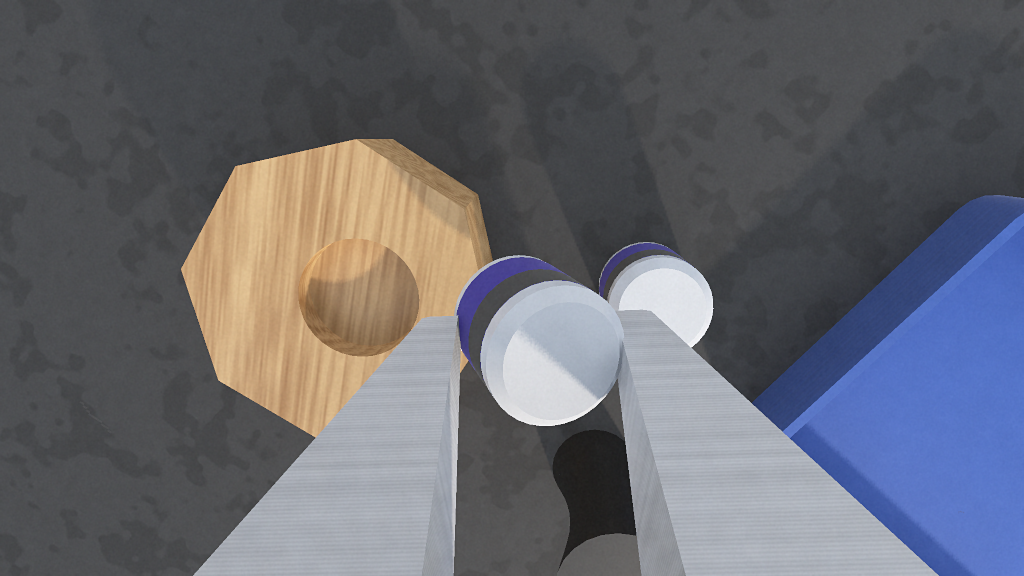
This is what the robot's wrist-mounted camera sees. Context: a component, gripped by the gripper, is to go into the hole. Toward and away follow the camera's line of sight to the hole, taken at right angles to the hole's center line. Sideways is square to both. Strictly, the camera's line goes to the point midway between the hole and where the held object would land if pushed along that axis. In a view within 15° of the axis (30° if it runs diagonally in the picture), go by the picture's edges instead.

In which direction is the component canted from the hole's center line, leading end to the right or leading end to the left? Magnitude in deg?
Left, 18.3°

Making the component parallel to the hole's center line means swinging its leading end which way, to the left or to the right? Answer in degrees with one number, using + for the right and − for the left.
18.3

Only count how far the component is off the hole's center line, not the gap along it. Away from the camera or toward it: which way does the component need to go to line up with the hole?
away

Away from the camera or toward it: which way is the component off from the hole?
toward
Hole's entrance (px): (358, 298)
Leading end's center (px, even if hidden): (511, 313)
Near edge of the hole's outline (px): (387, 247)
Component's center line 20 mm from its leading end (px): (550, 350)
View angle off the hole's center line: 20.9°
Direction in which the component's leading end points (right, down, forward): [-0.31, -0.26, 0.91]
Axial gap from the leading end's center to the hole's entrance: 11 mm
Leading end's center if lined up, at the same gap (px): (342, 313)
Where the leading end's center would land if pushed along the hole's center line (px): (513, 298)
